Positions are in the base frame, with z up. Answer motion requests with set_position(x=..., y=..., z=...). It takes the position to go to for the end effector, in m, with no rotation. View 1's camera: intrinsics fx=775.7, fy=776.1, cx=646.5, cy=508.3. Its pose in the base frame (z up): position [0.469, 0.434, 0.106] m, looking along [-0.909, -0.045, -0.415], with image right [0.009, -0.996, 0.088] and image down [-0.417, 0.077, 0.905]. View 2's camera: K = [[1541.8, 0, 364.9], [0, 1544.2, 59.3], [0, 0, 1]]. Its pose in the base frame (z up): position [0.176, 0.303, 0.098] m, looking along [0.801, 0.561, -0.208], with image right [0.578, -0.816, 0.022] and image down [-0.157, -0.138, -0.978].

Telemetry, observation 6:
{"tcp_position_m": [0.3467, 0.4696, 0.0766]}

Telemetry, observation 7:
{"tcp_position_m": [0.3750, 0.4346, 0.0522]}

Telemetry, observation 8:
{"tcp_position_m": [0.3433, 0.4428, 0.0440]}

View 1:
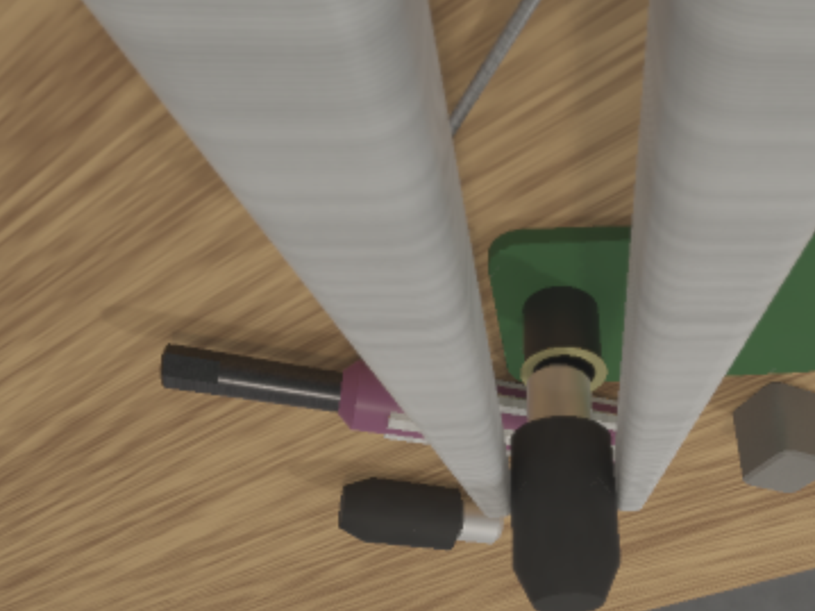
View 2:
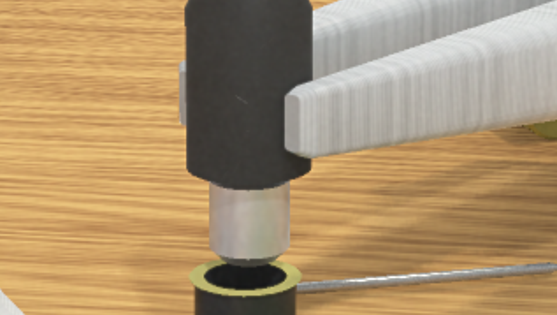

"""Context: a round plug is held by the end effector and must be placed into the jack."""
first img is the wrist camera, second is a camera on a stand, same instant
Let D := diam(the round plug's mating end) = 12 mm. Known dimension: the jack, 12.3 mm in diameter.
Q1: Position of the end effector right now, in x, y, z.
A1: [0.3433, 0.4428, 0.0440]
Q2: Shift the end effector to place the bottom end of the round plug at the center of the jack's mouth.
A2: set_position(x=0.3411, y=0.4418, z=0.0418)
